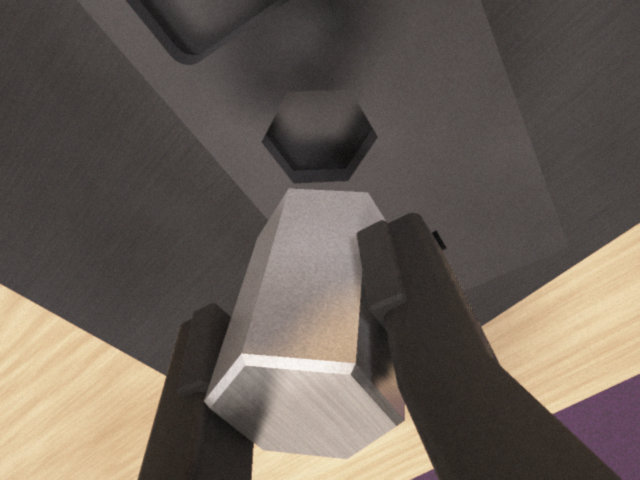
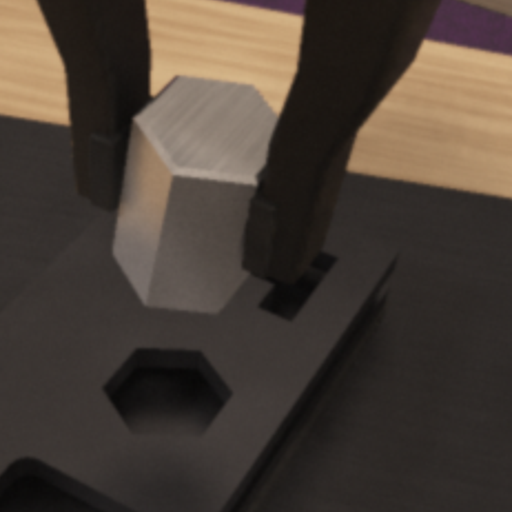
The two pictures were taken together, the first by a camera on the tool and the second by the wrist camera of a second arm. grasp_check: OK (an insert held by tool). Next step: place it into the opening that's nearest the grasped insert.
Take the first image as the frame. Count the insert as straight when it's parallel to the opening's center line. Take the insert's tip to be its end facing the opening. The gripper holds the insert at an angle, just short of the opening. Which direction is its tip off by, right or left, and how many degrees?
Right, 10 degrees
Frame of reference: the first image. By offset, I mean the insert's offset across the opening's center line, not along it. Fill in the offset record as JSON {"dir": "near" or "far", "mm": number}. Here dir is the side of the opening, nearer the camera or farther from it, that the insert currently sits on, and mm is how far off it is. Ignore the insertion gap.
{"dir": "far", "mm": 1.4}
